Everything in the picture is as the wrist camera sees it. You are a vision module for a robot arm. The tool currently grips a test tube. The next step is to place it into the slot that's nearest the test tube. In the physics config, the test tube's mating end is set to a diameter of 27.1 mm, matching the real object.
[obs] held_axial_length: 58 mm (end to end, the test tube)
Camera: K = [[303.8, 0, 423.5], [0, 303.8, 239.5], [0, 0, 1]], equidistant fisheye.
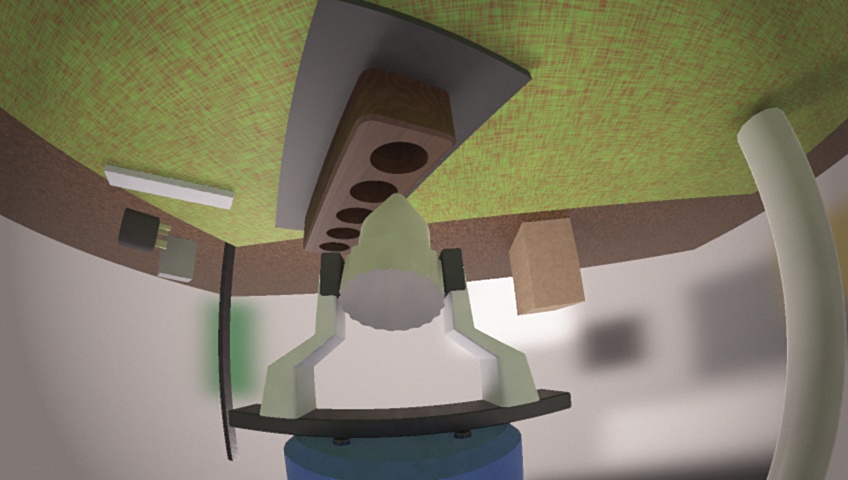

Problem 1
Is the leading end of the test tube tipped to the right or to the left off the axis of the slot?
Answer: Right

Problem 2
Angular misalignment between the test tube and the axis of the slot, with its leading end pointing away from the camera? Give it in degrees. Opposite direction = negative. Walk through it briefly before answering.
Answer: If it were straight, the test tube would be seen about 64° from end-on
It's seen about 35° from end-on
Its rear end leans 64 - 35 = 29° nearer to the camera, so its leading end points further from the camera
Answer: 29

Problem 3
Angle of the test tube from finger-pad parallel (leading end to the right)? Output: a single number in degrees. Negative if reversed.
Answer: 4

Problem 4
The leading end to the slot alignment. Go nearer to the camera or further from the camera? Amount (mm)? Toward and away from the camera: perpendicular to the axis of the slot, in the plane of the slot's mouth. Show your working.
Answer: Leading end at (397, 199), slot at (399, 159)
Gap along the axis ≈ 21.4 mm
Pushed straight in, it lands at (396, 160)
Its miss has a component of 1.1 px further from the camera
Scale that way ≈ 1.13 px/mm
Offset = 1.1 / 1.13 = 1.0 mm
Answer: 1.0 mm nearer

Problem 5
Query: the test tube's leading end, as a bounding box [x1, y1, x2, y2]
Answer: [389, 193, 404, 205]

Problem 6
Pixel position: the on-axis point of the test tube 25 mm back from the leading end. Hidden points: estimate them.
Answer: (395, 235)

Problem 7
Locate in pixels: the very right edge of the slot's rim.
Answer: (428, 158)

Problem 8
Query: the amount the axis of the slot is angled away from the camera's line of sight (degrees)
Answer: 56

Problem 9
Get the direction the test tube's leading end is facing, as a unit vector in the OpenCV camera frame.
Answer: [-0.03, -0.67, 0.74]
